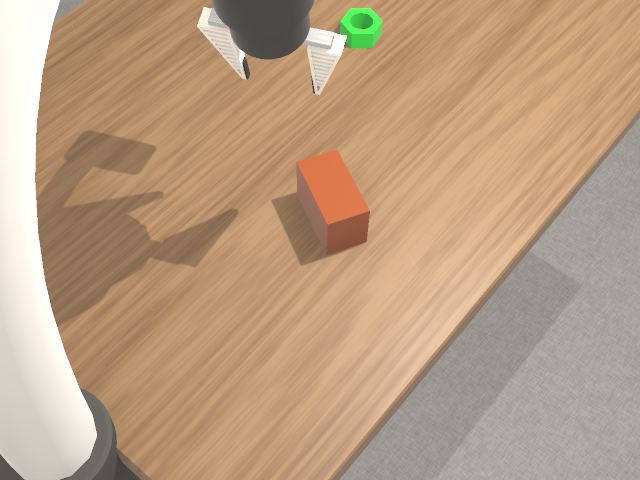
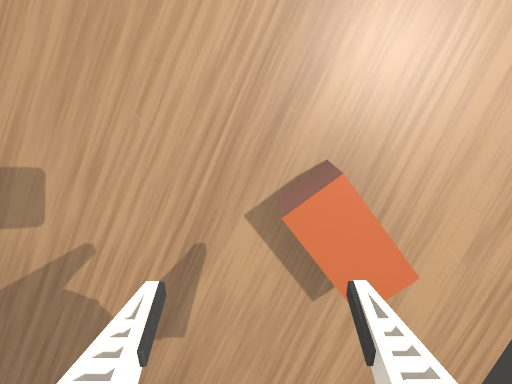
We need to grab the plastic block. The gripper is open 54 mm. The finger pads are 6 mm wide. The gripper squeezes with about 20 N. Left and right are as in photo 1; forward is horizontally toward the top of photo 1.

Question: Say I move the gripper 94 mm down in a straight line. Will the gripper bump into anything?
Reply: Yes.
